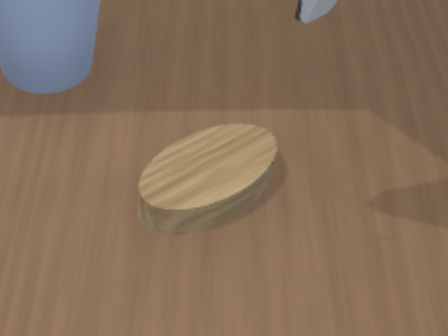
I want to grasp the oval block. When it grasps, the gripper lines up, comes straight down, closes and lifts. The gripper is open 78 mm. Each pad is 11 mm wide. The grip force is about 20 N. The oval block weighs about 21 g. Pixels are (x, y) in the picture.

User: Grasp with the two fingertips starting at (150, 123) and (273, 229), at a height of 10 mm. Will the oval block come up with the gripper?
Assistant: Yes
